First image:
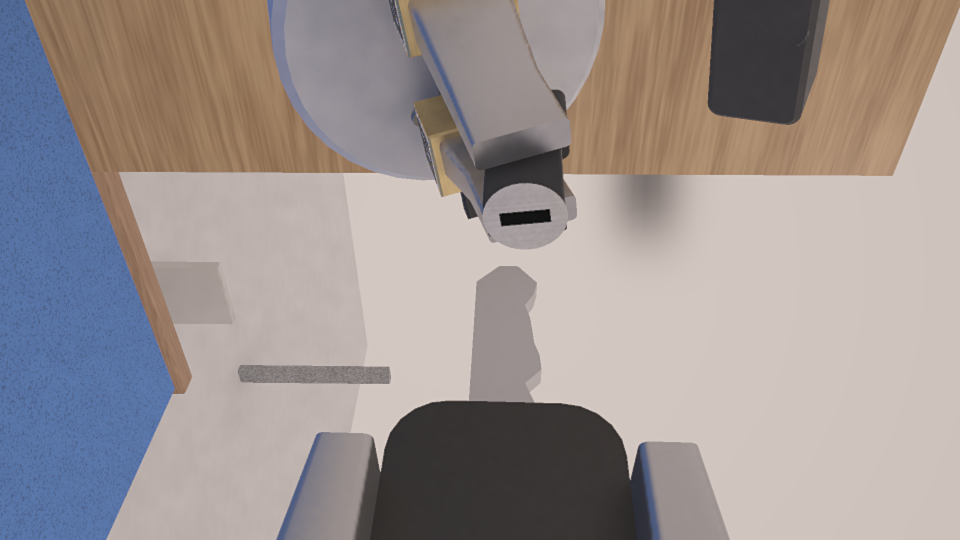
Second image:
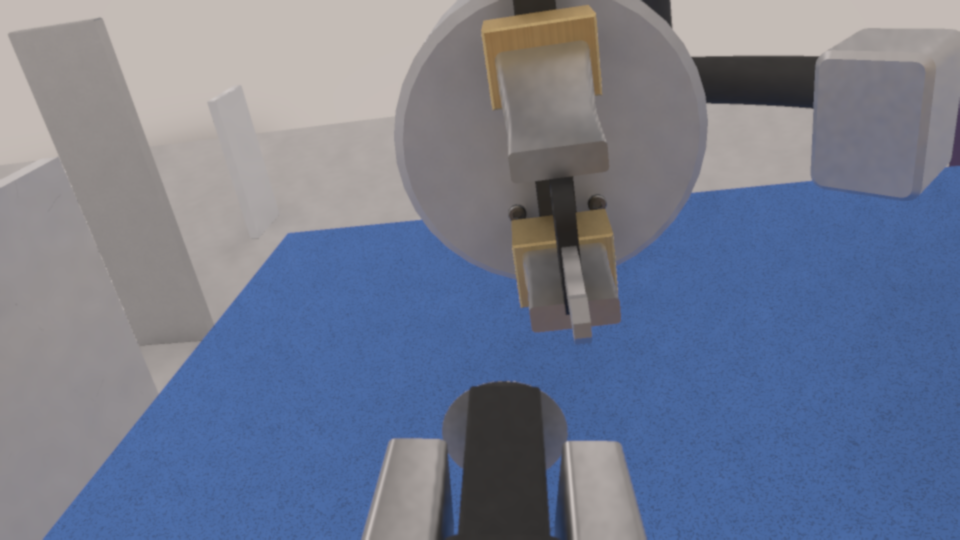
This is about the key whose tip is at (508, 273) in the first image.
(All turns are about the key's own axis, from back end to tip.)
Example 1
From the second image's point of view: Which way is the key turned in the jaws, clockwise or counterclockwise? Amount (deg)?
0°
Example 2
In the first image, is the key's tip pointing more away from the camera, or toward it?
Away
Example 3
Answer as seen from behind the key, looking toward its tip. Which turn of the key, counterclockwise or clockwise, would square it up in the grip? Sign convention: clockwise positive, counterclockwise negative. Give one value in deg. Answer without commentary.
0
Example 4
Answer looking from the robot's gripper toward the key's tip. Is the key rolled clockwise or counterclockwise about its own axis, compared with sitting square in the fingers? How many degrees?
0°
